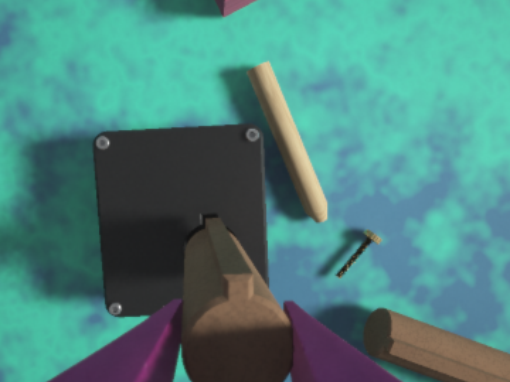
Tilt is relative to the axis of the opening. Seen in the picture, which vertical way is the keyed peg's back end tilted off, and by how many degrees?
Up, 1.5°

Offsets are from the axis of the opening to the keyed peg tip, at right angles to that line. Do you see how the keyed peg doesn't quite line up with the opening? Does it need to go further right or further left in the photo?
It needs to go further left.

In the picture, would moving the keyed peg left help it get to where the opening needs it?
Yes

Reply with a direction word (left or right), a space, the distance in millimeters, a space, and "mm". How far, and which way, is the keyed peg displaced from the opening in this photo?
right 1 mm

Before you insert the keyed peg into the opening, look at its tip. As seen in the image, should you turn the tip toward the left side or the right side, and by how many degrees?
The right side, 3.4 degrees

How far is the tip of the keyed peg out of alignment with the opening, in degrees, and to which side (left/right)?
3.4 degrees, left
